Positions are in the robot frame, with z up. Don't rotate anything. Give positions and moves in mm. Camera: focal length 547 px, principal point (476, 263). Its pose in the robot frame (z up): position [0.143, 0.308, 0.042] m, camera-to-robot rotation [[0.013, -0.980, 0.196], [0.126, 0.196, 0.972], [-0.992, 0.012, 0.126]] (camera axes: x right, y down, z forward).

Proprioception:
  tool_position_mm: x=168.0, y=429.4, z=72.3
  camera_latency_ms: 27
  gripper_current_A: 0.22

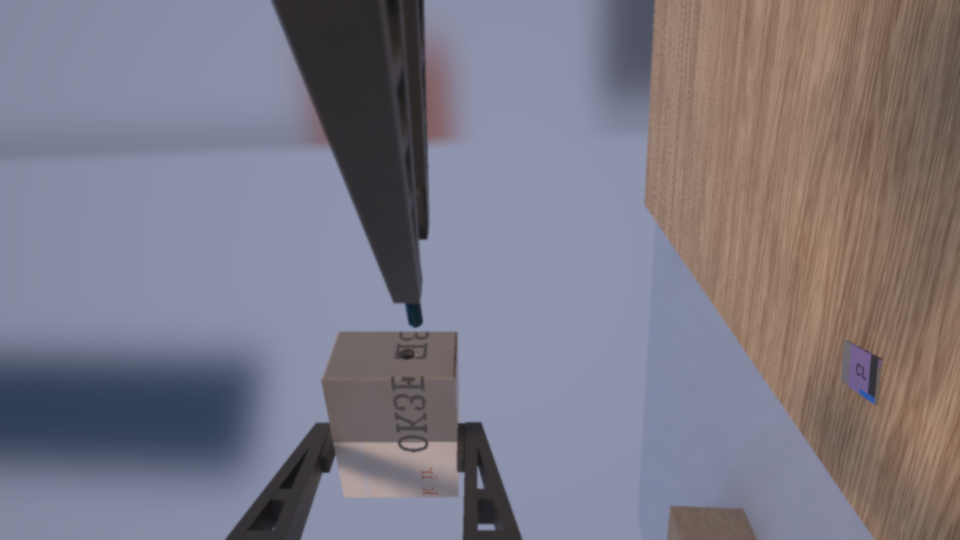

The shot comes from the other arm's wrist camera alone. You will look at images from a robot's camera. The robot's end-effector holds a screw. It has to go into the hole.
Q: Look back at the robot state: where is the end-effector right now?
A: x=168.0, y=429.4, z=72.3
